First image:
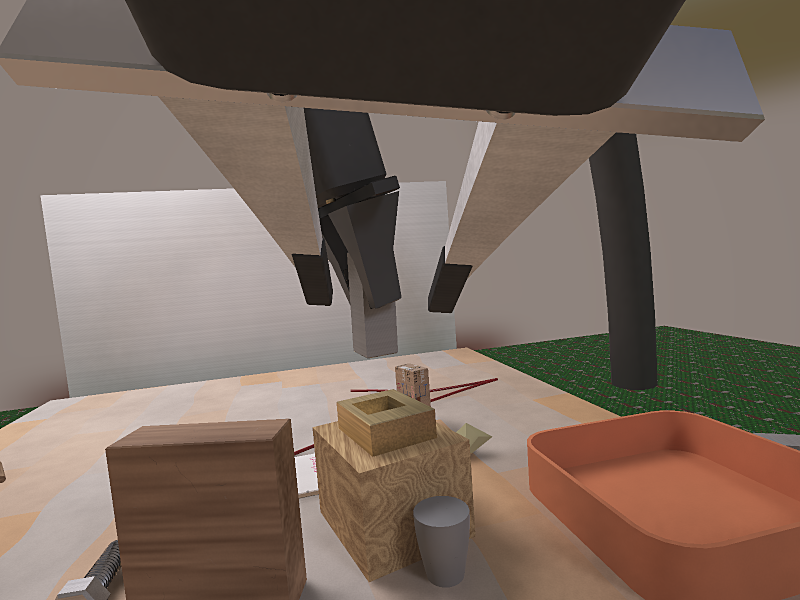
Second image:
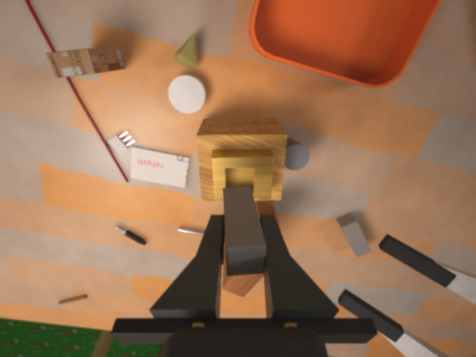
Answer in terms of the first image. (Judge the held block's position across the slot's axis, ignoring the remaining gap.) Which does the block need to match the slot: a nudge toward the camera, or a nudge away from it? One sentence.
It needs a nudge toward the camera.

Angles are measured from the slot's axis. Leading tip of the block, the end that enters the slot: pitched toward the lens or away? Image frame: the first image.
Away

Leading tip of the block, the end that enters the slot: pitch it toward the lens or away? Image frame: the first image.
Toward the lens

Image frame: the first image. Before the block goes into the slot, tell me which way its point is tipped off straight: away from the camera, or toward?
Away
